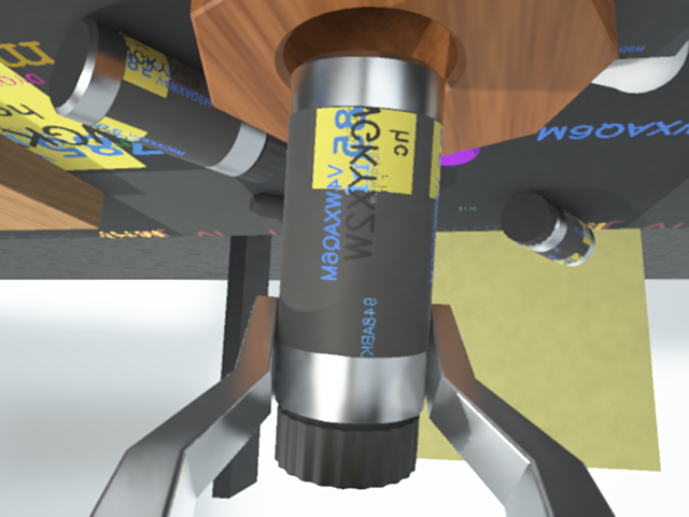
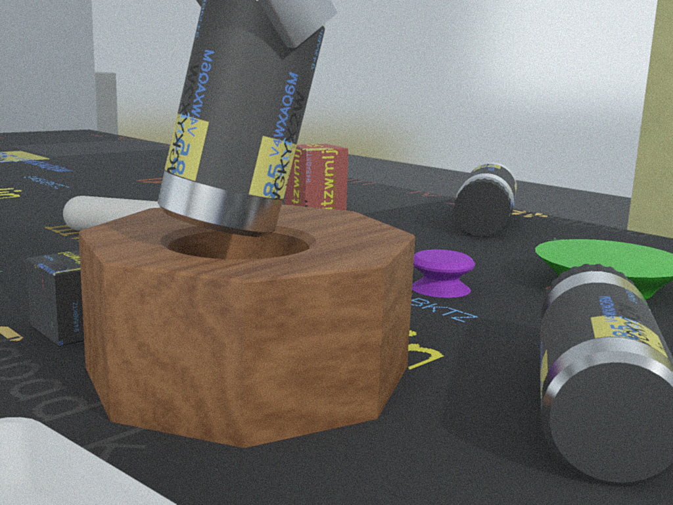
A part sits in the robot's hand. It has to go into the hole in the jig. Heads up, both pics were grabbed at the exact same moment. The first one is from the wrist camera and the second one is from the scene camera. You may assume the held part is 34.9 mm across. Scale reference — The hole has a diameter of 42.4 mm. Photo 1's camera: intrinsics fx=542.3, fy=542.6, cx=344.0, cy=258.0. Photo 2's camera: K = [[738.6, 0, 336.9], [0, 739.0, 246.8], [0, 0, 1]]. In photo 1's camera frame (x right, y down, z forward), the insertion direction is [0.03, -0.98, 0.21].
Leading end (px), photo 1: x=368, y=74
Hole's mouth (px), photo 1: x=369, y=69
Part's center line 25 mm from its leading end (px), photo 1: x=362, y=184
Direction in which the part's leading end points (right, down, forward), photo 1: [0.06, -1.00, -0.03]
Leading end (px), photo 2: x=215, y=222
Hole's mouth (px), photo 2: x=239, y=239
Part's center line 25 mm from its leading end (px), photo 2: x=235, y=139
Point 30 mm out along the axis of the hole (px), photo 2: x=239, y=139
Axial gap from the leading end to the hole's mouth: 6.0 mm
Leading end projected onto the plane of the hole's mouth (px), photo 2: x=215, y=242
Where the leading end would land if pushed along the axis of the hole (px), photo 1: x=369, y=50
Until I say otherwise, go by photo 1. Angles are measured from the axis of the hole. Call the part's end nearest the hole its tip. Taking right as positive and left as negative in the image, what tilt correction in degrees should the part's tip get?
-2.4°
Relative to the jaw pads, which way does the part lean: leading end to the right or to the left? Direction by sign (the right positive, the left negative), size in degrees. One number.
0.5
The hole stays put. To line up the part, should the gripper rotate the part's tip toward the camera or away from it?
Rotate the tip 13.8° away from the camera.
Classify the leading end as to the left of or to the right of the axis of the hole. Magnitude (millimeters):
Left, 0.2 mm
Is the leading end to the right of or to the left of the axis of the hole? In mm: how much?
Left, 0.2 mm
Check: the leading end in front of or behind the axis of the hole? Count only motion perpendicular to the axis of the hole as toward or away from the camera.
In front
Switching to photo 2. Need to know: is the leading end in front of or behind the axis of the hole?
In front
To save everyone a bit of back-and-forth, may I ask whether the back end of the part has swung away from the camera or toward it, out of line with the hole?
Away
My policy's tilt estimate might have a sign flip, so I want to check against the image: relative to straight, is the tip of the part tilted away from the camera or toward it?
The tip is tilted toward the camera.
